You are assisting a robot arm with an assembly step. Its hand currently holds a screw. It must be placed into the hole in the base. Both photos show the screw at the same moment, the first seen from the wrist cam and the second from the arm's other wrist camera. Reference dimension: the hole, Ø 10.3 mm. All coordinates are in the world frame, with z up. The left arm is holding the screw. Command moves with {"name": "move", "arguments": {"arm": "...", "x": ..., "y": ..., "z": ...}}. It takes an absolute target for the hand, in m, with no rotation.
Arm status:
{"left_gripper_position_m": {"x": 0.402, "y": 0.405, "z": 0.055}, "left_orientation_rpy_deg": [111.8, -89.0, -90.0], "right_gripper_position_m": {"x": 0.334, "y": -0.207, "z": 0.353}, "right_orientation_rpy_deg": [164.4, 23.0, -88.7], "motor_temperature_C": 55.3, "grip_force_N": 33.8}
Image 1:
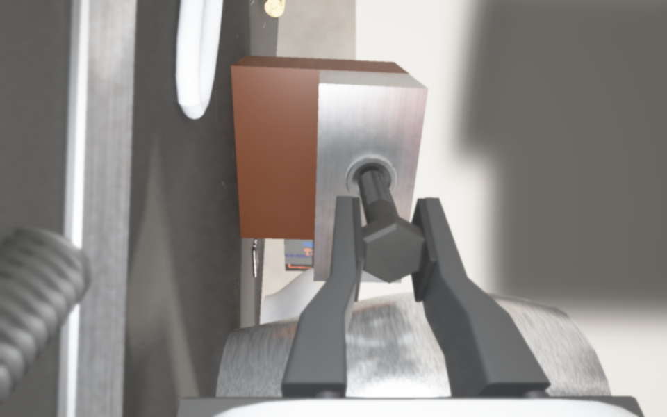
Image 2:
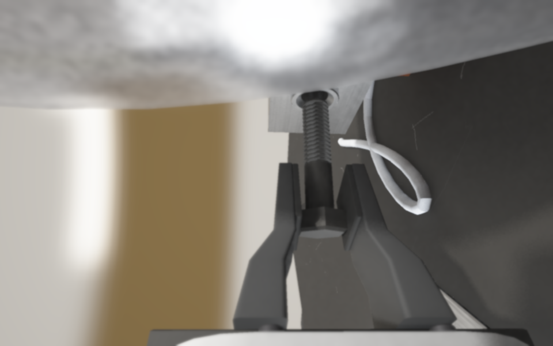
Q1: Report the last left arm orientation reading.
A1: [111.8, -89.0, -90.0]
